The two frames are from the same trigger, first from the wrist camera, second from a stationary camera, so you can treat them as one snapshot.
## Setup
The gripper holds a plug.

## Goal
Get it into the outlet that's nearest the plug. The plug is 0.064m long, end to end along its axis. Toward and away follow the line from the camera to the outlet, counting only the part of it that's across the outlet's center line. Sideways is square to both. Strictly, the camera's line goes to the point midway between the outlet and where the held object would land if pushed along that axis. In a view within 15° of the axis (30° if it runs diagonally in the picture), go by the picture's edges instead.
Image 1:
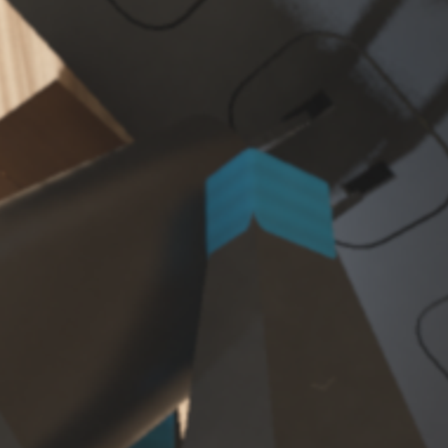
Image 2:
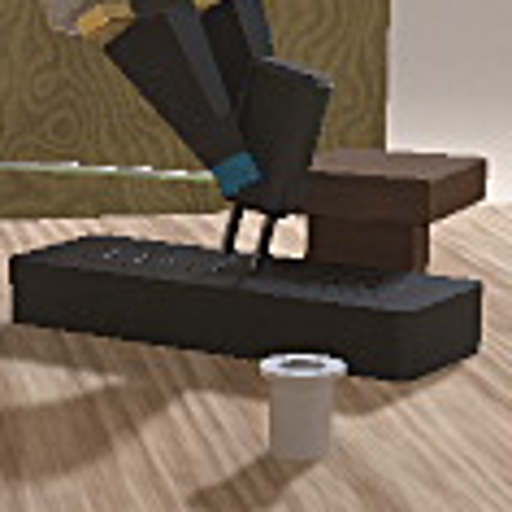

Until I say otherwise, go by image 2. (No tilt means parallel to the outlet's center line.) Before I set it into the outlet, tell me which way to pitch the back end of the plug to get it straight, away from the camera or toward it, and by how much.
Away from the camera by 2.5°
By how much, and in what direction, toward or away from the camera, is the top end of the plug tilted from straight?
2.5° toward the camera
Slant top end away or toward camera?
away
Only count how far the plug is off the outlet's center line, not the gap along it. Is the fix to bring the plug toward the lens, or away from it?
Toward the lens, 2.2 mm.
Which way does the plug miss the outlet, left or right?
right
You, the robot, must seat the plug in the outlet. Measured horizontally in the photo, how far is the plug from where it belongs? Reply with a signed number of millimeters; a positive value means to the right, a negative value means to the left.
+1.2 mm
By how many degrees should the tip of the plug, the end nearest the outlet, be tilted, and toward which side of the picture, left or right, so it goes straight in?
14.8° to the right
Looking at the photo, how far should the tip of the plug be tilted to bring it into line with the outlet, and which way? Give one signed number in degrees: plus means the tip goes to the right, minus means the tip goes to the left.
14.8°
